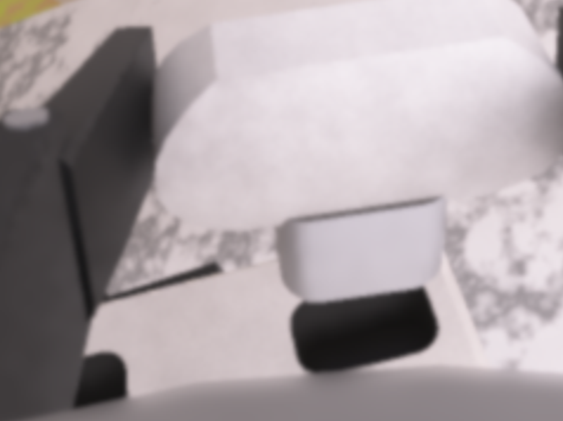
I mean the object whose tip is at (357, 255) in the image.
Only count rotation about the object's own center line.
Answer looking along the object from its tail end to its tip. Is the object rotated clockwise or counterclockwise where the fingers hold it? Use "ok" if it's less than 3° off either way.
Counterclockwise
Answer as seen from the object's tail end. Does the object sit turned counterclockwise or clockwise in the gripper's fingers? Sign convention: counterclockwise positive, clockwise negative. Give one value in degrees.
+9
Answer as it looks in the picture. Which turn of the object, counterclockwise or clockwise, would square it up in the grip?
Clockwise
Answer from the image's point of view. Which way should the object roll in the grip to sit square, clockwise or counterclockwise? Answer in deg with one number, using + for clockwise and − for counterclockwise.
+9
